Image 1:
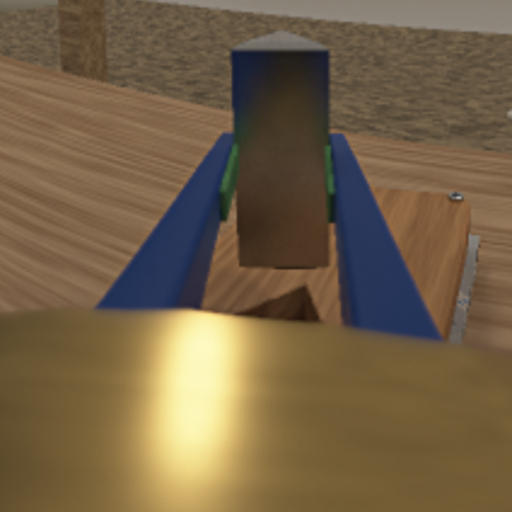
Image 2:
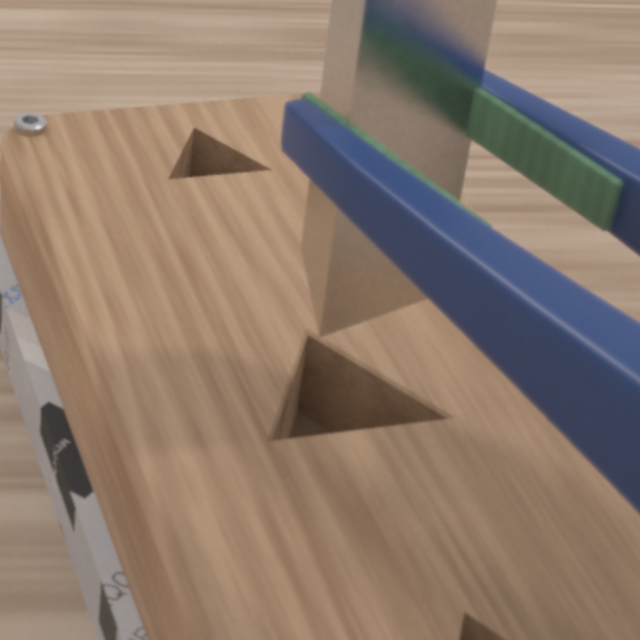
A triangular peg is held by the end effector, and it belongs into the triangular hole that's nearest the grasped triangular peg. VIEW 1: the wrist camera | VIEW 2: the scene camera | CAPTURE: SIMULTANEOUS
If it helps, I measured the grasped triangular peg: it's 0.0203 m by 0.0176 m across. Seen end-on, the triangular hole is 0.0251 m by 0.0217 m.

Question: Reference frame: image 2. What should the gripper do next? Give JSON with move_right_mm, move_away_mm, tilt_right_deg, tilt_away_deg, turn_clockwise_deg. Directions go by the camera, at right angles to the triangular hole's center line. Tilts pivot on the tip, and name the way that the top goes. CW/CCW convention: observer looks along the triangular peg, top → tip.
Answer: {"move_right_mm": 0.6, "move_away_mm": -0.2, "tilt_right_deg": 0, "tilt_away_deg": 0, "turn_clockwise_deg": 18}

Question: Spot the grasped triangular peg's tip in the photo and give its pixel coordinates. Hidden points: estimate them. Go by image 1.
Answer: [284, 258]

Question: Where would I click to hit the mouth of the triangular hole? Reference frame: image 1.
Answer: [286, 312]

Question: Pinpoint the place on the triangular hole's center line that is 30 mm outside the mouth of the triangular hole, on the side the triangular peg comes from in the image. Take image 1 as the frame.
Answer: [285, 206]

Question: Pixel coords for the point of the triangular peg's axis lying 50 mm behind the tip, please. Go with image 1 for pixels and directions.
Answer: [281, 55]

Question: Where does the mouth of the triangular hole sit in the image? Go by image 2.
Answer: [342, 394]

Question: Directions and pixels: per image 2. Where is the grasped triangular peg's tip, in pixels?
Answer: [353, 299]

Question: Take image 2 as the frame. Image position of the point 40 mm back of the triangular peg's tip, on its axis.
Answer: [394, 23]

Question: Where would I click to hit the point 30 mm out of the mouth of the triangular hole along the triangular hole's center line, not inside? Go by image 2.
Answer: [372, 207]

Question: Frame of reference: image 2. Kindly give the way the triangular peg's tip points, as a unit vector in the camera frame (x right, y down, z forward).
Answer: [-0.04, 0.80, 0.60]

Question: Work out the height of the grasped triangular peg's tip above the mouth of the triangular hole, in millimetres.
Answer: 15.5 mm

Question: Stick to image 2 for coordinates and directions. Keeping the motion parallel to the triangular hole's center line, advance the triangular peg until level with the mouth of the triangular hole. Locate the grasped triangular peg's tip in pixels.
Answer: [338, 392]

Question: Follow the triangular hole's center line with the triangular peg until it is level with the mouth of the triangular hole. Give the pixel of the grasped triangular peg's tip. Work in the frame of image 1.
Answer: [285, 311]
